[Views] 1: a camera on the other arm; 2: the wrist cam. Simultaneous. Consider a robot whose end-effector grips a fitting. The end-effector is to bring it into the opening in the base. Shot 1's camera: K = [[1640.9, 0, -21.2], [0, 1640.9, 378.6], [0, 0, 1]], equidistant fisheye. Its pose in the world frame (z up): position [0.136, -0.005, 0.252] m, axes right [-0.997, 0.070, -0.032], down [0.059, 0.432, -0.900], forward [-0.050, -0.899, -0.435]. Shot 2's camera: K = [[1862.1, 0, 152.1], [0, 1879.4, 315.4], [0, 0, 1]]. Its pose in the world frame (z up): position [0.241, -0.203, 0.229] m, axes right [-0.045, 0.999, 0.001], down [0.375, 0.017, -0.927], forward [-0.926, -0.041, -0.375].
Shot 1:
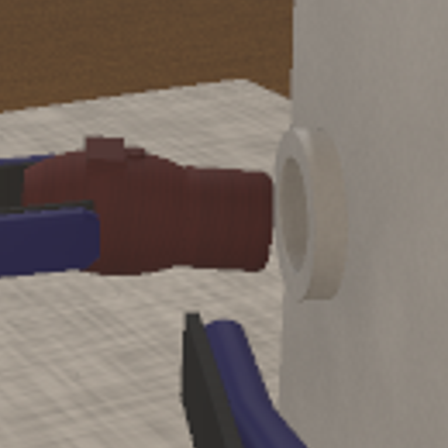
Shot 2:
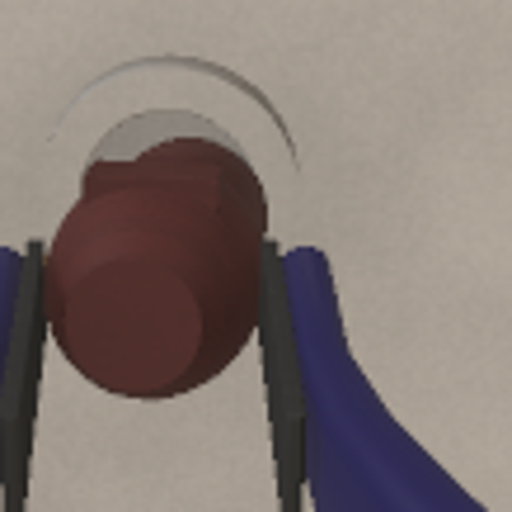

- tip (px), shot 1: [265, 222]
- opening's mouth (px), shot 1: [292, 215]
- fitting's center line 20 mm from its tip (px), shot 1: [117, 212]
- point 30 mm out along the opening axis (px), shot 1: [74, 225]
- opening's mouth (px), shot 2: [168, 196]
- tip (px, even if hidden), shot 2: [191, 212]
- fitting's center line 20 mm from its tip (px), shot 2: [158, 275]
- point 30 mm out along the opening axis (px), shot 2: [154, 323]
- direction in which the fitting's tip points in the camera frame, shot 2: [0.15, -0.30, 0.94]
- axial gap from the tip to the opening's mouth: 4.3 mm
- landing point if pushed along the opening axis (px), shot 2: [192, 196]
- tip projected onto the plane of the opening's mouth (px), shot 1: [296, 220]
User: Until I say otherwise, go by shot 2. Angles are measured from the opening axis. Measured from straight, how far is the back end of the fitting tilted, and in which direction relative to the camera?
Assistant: 4.1°, toward the camera
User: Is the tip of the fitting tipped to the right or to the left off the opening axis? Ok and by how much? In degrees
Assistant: 6.3° right
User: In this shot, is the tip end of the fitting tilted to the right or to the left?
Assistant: It's tilted to the right.
